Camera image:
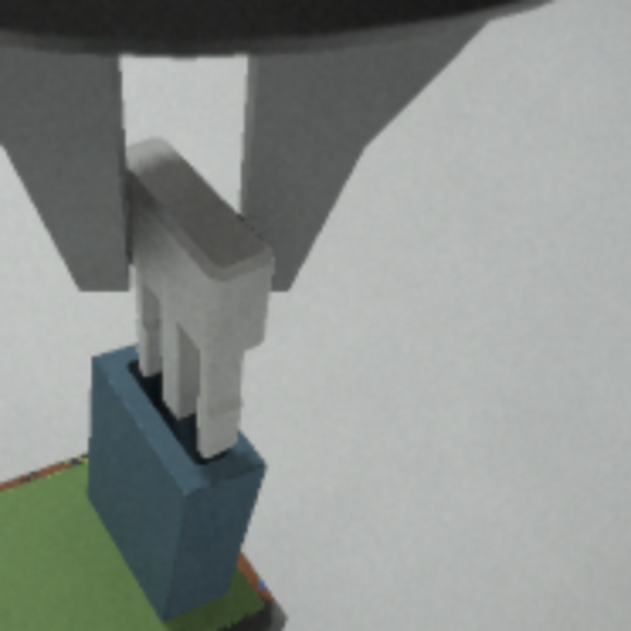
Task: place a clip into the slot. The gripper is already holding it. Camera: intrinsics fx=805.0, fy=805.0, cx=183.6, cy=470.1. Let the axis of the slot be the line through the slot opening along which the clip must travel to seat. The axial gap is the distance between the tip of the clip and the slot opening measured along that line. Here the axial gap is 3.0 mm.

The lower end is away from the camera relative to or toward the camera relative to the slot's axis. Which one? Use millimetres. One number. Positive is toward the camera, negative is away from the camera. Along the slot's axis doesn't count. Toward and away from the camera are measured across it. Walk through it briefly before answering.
Lower end at (186, 404), slot at (176, 407)
Gap along the axis ≈ 3.0 mm
Pushed straight in, it lands at (184, 417)
Its miss has a component of 9.1 px toward the camera
Scale that way ≈ 4.62 px/mm
Offset = 9.1 / 4.62 = 2.0 mm
=> 2.0

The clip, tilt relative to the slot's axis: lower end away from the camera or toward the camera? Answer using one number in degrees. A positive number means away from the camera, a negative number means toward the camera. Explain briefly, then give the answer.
If it were straight, the clip would be seen about 44° from end-on
It's seen about 40° from end-on
Its top leans 44 - 40 = 4° toward the camera, so its lower end points away from the camera
=> 4

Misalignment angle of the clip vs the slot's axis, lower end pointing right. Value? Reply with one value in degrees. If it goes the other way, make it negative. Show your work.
Lower end at (186, 404)
30 mm back along its center line: (187, 251)
If it were straight, that would be at (214, 242)
The difference has a component of 25.4 px left
At about 7.98 px/mm, that's 25.4 / 7.98 = 3.2 mm
Its top leans asin(3.2 / 30) = 6° that way, so its lower end points right
=> 6

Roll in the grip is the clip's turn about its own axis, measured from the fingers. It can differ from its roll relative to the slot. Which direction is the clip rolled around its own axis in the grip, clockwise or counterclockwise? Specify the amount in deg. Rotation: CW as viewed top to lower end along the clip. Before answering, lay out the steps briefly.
Across its lower end, its midline runs from (170, 411) to (202, 397)
Square in the fingers, that would run from (168, 404) to (204, 404)
So it's rolled about 30° counterclockwise
=> counterclockwise, 30°

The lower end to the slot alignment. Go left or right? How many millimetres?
left, 1.5 mm

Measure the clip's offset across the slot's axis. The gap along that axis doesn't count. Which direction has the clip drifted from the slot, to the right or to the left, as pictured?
It has drifted to the right.

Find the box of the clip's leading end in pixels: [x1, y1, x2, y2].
[139, 355, 237, 459]

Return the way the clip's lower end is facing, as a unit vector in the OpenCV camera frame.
[0.00, 0.57, 0.82]

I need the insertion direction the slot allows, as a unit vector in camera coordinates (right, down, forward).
[-0.11, 0.62, 0.78]
